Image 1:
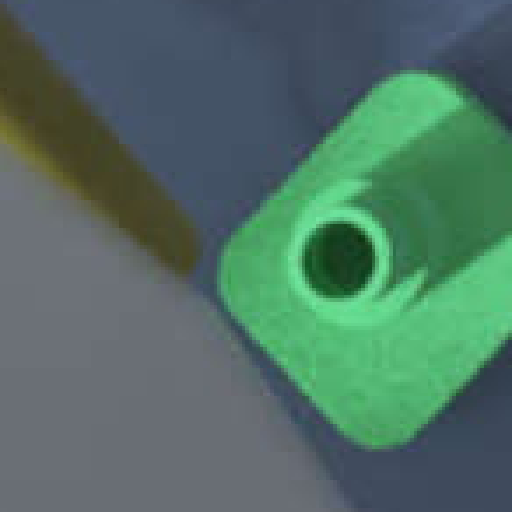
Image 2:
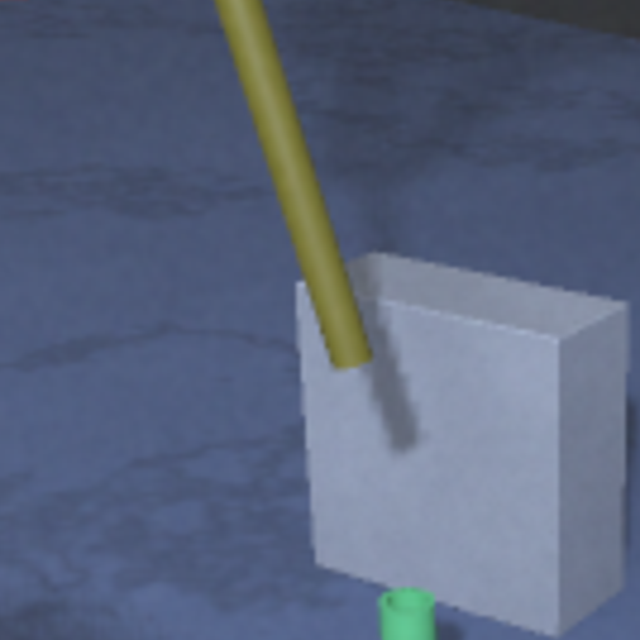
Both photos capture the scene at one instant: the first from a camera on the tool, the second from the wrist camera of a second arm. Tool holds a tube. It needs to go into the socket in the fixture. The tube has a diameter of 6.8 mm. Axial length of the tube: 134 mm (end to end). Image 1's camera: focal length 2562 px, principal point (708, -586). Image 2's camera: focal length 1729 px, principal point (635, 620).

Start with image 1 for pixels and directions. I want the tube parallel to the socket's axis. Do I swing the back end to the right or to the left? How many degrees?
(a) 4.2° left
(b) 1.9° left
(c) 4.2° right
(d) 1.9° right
d

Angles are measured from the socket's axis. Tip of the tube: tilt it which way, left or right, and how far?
1.9° to the left

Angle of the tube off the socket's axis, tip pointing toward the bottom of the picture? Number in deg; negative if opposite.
17.7

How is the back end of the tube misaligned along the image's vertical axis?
Tilted up

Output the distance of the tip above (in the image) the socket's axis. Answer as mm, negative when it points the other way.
3.5

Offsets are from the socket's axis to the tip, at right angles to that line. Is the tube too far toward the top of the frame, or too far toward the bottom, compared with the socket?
Too far toward the top
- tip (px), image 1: (157, 250)
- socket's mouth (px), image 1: (338, 260)
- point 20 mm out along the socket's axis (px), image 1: (297, 275)
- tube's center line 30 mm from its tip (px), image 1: (47, 135)
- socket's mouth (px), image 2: (406, 600)
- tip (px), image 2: (353, 364)
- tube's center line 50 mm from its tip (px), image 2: (253, 46)
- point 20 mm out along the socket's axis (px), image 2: (402, 495)
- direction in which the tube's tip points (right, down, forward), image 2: [0.25, 0.91, 0.33]
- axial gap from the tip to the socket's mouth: 44.6 mm
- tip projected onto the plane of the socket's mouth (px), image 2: (367, 608)
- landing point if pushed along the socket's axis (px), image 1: (272, 221)
